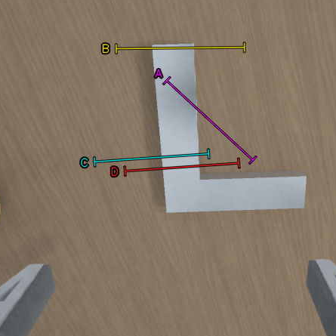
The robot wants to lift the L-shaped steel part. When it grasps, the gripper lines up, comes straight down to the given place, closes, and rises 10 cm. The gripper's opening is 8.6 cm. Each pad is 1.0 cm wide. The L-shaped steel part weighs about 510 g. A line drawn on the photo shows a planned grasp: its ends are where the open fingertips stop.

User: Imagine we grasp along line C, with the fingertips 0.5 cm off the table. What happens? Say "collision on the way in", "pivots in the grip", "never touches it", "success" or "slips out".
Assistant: success
